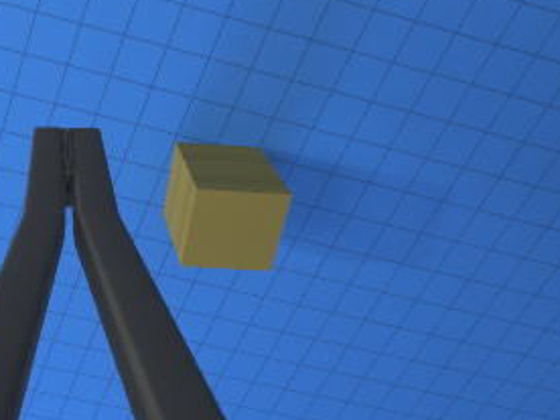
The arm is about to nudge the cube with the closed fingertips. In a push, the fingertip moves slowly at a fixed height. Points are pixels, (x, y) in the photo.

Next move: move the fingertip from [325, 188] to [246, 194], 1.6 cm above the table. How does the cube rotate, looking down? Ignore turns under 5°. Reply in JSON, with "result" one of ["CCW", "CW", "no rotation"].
{"result": "no rotation"}
